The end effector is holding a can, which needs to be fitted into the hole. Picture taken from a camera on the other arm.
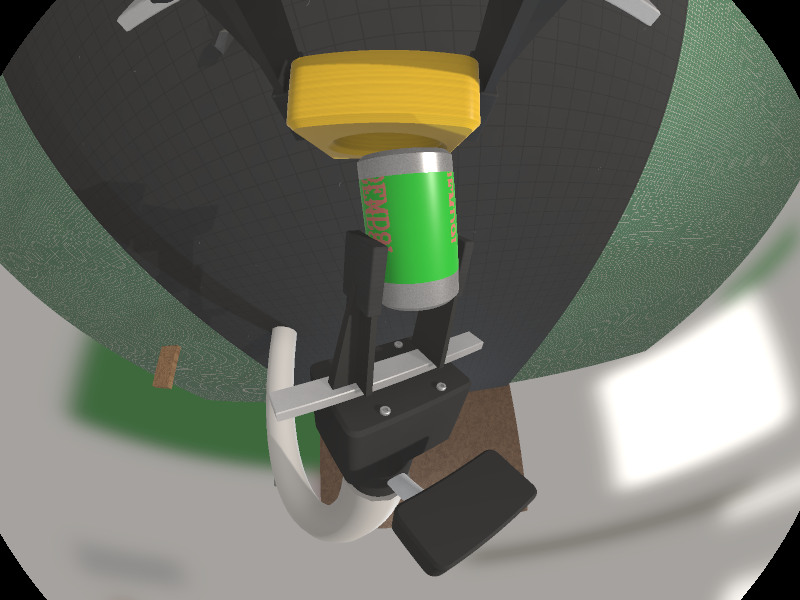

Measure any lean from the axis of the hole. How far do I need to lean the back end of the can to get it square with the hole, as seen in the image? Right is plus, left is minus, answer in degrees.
-7°

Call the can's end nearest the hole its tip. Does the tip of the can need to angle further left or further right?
Further right

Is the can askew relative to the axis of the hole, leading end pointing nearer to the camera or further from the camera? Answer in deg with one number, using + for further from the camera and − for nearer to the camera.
-5
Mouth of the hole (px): (387, 147)
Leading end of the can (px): (403, 153)
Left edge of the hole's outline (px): (333, 148)
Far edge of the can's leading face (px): (402, 156)
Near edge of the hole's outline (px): (385, 134)
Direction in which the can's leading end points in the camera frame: [-0.10, -0.90, -0.41]
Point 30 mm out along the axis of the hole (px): (386, 223)
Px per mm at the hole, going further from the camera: 0.5
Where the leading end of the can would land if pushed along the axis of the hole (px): (403, 147)
